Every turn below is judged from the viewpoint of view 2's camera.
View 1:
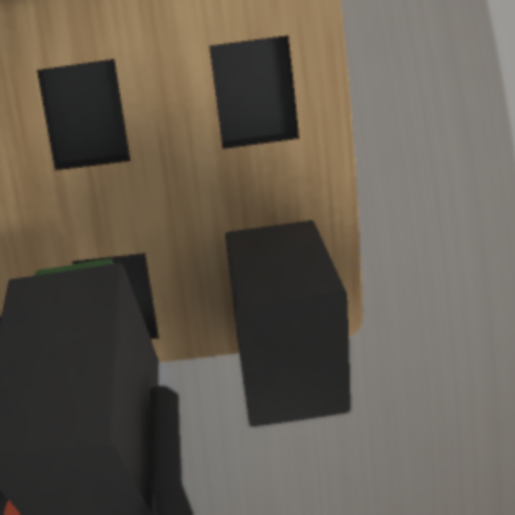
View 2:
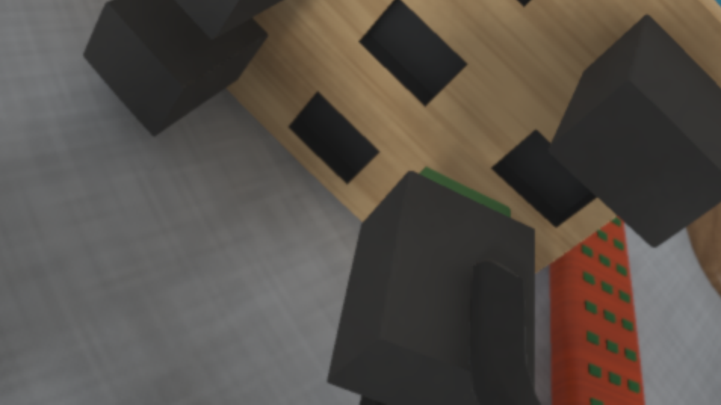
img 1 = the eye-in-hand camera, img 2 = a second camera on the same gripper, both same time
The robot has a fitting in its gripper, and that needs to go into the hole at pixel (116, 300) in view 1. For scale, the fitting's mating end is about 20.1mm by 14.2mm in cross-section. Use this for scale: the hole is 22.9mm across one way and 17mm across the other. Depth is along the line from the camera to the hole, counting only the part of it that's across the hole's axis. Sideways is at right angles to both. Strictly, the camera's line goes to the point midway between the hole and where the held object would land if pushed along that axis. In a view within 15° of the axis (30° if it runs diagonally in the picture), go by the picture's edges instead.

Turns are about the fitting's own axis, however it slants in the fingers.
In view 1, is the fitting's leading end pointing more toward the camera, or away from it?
Away
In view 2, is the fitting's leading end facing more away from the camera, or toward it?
Away
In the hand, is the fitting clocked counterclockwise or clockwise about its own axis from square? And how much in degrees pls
11° counterclockwise
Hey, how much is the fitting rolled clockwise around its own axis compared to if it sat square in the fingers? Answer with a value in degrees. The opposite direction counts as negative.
-11
